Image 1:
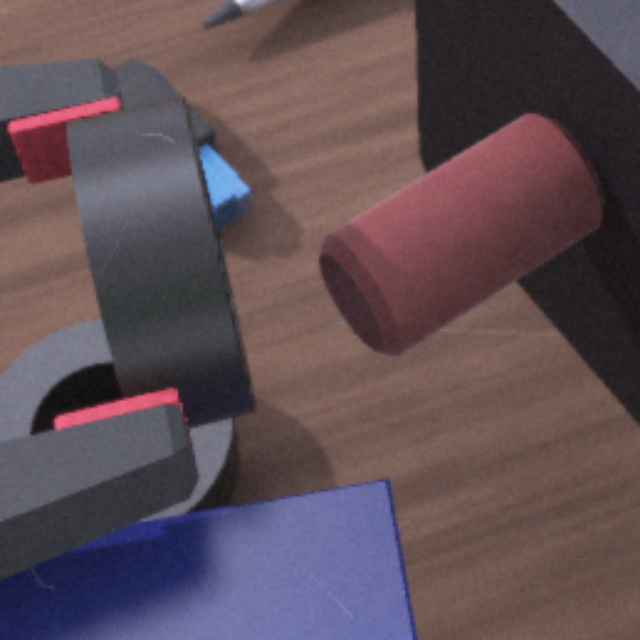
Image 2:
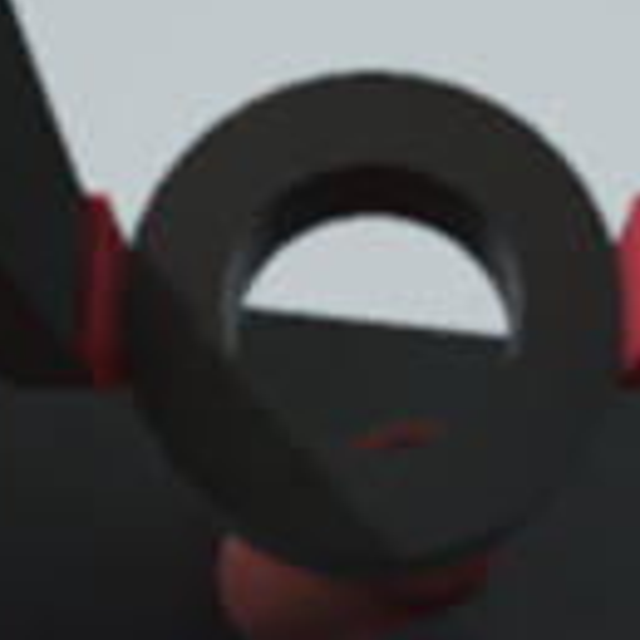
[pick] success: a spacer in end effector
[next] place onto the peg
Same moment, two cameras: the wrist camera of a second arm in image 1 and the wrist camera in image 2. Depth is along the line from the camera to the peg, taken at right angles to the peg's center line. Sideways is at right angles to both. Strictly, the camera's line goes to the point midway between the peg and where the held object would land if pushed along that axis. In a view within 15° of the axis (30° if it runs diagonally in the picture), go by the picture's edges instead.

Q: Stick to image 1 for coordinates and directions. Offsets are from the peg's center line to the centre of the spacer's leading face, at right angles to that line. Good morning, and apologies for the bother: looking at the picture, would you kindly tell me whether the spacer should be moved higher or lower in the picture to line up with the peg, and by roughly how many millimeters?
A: Lower, by 15.9 mm
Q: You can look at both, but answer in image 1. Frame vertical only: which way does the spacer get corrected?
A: Toward the bottom
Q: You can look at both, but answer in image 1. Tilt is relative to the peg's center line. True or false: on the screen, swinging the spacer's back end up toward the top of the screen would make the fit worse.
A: True
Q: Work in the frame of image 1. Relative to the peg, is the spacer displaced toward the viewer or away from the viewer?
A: Toward the viewer
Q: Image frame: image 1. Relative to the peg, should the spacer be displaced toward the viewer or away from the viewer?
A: Away from the viewer
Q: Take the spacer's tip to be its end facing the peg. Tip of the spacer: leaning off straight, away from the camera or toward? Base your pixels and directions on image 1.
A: Toward
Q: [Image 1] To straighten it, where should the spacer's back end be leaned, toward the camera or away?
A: It should be leaned toward the camera.
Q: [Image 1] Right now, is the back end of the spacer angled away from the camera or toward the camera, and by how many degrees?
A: Away from the camera, 13 degrees
